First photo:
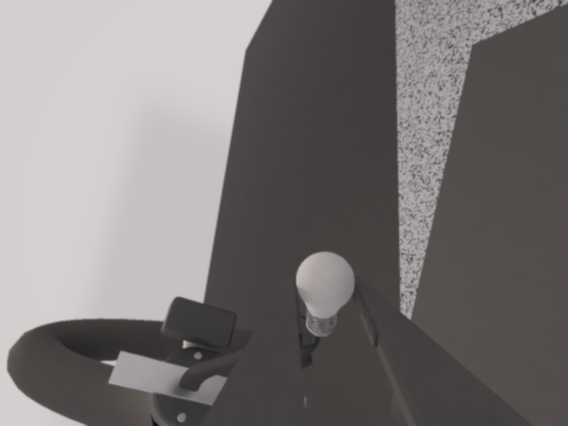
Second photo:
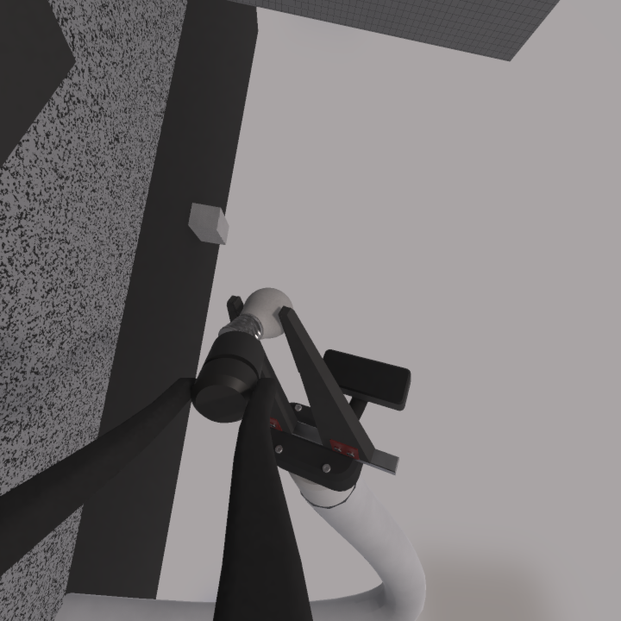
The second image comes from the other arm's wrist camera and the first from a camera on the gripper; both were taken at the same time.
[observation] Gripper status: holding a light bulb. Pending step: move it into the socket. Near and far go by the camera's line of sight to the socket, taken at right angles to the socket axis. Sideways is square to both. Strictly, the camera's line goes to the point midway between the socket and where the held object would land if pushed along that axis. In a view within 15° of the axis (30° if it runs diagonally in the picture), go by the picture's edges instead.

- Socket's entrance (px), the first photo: [301, 330]
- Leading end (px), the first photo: [320, 324]
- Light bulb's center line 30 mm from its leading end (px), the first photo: [326, 271]
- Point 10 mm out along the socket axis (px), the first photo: [313, 316]
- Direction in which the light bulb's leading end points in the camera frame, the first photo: [0.00, 0.80, 0.60]
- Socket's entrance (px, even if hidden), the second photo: [238, 352]
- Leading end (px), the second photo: [230, 341]
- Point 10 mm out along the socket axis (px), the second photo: [243, 336]
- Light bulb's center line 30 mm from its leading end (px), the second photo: [274, 308]
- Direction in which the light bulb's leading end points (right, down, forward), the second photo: [-0.42, 0.40, -0.81]
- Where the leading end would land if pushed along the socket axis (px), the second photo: [225, 355]
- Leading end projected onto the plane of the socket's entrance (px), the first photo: [311, 336]
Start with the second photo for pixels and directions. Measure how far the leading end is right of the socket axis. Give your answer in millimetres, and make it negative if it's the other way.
-3.6
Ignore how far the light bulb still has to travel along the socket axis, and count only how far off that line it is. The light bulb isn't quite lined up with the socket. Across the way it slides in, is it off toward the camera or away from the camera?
away
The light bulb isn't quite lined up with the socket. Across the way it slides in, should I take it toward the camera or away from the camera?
toward
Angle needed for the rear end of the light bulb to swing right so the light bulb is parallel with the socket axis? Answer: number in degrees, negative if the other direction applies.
-24
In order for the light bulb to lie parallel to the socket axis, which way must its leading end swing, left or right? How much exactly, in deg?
Right, 24°
